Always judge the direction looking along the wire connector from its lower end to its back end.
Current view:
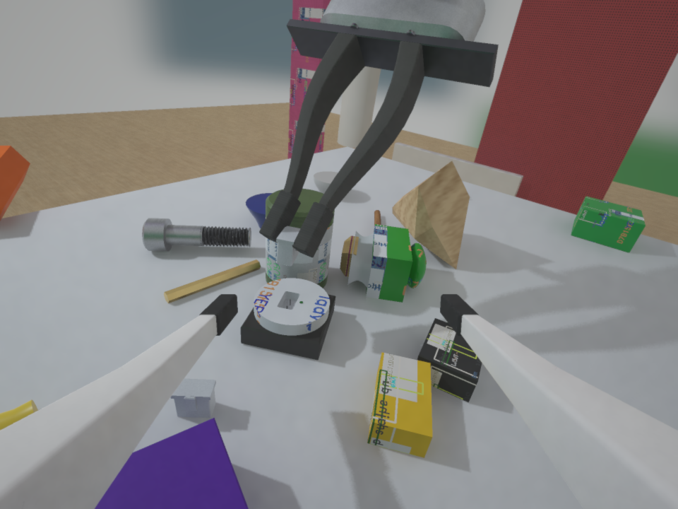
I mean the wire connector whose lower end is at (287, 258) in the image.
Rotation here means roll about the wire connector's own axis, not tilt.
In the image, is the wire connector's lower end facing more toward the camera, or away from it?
away
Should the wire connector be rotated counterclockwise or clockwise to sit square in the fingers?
counterclockwise
